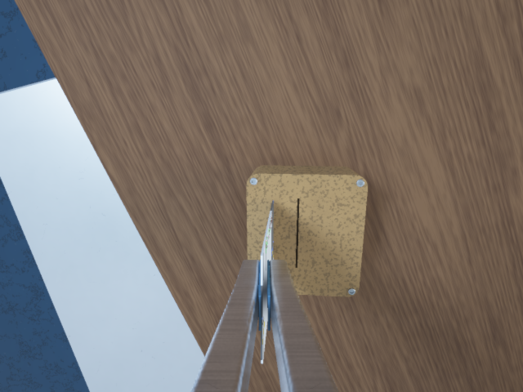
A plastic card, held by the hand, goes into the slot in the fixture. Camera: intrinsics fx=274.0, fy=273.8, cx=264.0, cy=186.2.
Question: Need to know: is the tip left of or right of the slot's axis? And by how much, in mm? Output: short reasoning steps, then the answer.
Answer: Tip at (272, 235), slot at (297, 234)
Gap along the axis ≈ 0.2 mm
Pushed straight in, it lands at (272, 235)
Its miss has a component of 24.5 px left
Scale that way ≈ 1.36 px/mm
Offset = 24.5 / 1.36 = 18.0 mm
Answer: left, 18.0 mm
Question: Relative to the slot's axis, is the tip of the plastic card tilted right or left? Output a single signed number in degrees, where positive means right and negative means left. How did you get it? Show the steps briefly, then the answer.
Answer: Tip at (272, 235)
50 mm back along its center line: (267, 270)
If it were straight, that would be at (267, 270)
The difference has a component of 0.0 px left
At about 1.77 px/mm, that's 0.0 / 1.77 = 0.0 mm
Its tail end leans asin(0.0 / 50) = 0° that way
Answer: 0
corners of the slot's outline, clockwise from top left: (297, 199), (299, 199), (297, 266), (295, 266)
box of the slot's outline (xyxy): [295, 199, 299, 266]
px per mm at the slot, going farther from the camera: 1.3
